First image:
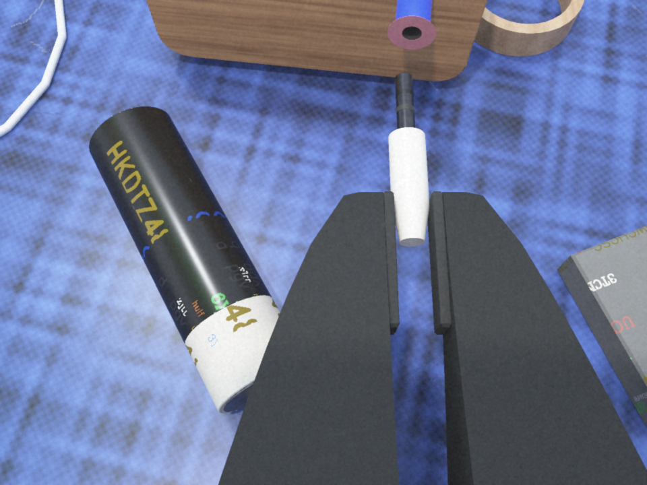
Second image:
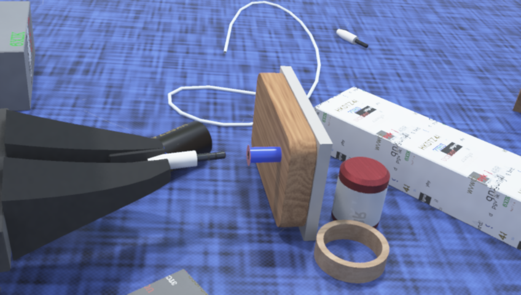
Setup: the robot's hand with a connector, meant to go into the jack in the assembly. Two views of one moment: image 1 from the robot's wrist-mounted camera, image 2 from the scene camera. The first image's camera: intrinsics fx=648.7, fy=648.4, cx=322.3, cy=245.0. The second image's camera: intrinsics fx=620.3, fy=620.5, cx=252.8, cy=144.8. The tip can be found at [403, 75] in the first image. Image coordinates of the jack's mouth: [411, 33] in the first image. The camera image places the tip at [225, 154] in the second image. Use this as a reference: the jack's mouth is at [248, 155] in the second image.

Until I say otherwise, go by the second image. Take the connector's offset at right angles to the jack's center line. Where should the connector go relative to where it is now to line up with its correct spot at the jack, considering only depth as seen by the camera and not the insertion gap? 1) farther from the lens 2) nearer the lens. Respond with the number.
2

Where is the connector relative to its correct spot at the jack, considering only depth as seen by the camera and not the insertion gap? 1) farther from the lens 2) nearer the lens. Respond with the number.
1

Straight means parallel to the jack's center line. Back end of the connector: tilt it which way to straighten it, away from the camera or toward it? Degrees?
Away from the camera, 5°

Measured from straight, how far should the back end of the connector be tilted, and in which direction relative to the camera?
5°, away from the camera

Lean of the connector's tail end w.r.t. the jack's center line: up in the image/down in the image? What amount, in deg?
Down, 5°
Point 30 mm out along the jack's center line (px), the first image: [400, 158]
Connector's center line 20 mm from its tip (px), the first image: [408, 164]
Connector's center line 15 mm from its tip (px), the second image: [193, 158]
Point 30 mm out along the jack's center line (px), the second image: [184, 156]
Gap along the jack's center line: 10.9 mm
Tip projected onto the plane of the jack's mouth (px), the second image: [248, 154]
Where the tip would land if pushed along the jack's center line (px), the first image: [407, 32]

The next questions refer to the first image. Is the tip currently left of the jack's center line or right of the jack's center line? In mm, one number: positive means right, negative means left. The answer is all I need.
-0.9

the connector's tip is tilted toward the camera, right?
yes

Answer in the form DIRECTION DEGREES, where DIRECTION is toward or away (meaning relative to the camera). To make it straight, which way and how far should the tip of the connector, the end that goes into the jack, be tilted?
away 2
